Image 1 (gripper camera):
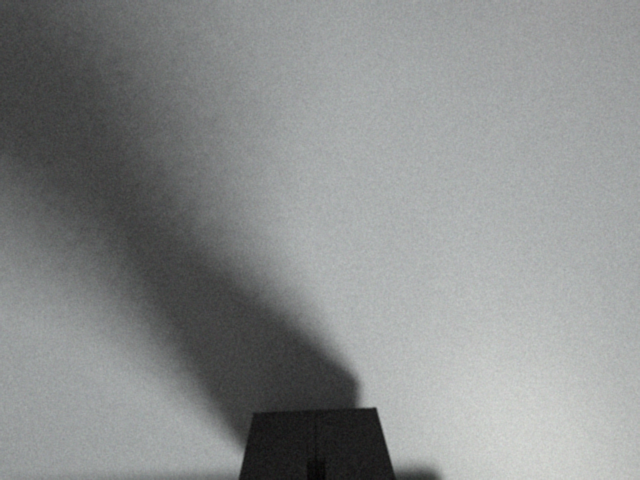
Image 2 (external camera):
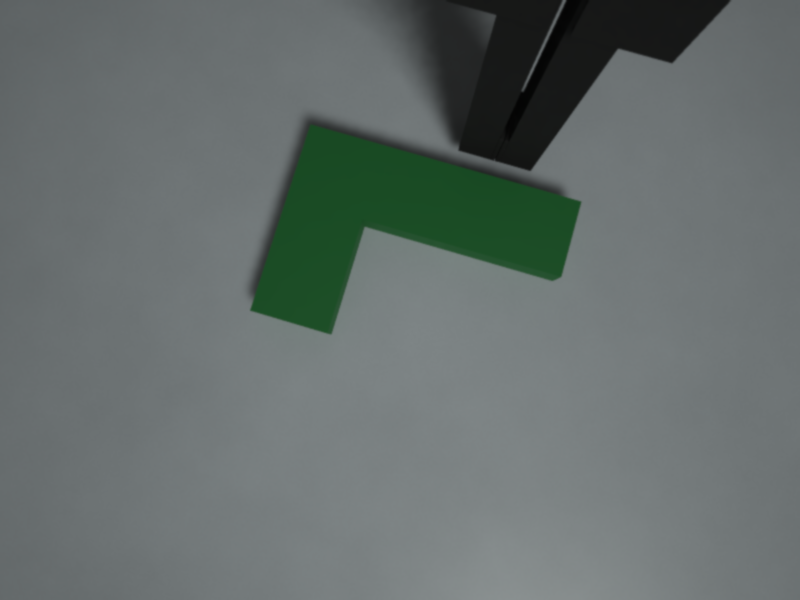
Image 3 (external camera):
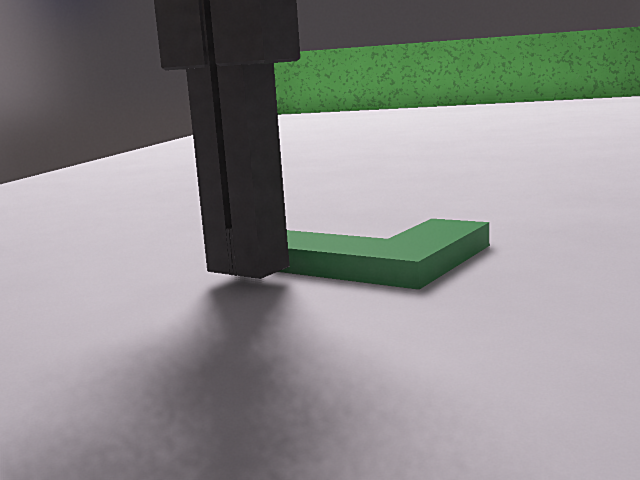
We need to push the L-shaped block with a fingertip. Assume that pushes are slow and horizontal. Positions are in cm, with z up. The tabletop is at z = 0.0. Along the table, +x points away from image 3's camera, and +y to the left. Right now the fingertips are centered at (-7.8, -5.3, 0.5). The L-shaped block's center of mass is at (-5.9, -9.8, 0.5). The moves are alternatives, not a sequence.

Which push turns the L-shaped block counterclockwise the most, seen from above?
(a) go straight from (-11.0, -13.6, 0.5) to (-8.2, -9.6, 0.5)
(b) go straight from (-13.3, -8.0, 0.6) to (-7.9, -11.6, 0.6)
(b)
